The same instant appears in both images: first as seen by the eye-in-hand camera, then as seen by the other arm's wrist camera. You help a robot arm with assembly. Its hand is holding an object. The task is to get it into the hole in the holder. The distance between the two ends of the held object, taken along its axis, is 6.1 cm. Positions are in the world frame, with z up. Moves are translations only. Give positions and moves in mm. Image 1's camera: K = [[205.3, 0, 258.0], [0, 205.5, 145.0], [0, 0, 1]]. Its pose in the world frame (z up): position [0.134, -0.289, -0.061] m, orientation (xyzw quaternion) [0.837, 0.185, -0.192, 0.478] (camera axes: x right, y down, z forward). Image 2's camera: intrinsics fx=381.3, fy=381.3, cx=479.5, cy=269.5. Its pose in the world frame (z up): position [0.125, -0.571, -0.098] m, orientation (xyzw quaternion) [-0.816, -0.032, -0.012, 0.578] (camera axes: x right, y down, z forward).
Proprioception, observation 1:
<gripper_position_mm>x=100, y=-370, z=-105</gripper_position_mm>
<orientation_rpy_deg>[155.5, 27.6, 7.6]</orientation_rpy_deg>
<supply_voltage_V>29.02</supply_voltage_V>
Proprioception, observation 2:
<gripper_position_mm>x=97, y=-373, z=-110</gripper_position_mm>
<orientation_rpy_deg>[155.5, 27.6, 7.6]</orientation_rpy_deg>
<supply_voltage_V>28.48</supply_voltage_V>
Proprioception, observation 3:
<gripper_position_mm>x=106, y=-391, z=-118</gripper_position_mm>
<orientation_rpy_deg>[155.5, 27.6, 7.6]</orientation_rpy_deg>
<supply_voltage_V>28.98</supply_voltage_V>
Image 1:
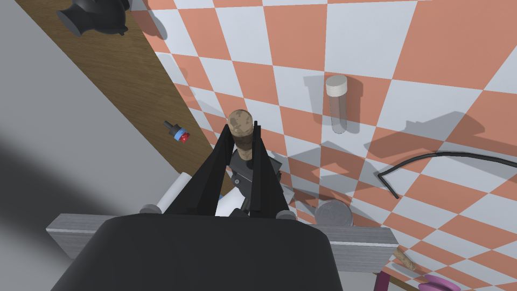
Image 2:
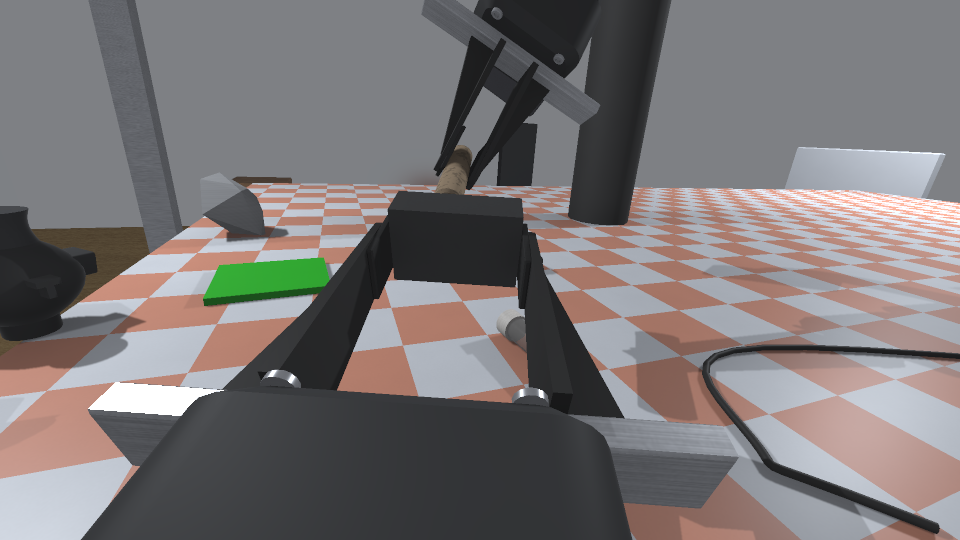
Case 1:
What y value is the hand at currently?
-391 mm
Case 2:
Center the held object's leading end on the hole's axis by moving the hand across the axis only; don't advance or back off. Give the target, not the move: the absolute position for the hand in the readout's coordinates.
x=111, y=-391, z=-118
